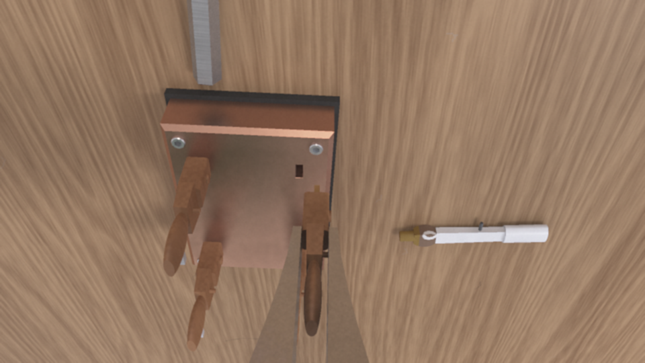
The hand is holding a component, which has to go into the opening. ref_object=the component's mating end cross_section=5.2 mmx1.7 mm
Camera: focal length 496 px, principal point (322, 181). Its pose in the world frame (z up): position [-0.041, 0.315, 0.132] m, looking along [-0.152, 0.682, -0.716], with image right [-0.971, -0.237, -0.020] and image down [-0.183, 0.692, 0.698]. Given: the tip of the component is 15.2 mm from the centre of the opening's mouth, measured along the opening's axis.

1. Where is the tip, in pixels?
(317, 190)

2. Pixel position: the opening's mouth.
(299, 171)

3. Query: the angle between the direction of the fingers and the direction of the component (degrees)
0°

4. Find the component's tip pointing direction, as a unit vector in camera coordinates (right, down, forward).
[0.02, -0.70, 0.72]

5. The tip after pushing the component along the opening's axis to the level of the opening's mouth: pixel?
(318, 157)

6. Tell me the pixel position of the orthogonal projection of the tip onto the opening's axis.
(296, 204)

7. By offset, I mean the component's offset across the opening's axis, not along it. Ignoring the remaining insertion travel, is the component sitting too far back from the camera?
No.

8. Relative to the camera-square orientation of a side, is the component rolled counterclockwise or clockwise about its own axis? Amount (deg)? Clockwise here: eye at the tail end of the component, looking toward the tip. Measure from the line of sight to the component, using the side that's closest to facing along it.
counterclockwise, 1°

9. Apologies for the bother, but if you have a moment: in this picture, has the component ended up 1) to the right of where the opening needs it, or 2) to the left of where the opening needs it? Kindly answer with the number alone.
1

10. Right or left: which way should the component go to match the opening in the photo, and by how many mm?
Left, 6.0 mm

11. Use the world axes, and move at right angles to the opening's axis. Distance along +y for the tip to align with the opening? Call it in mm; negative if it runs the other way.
7.7

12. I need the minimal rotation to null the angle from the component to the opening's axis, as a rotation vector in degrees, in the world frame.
[0, 0, 0]

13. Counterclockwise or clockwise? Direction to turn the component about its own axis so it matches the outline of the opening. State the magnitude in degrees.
clockwise, 1°

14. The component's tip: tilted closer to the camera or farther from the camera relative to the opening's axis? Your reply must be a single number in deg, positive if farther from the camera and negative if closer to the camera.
0

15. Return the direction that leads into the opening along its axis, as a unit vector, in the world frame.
[0.00, 0.00, -1.00]
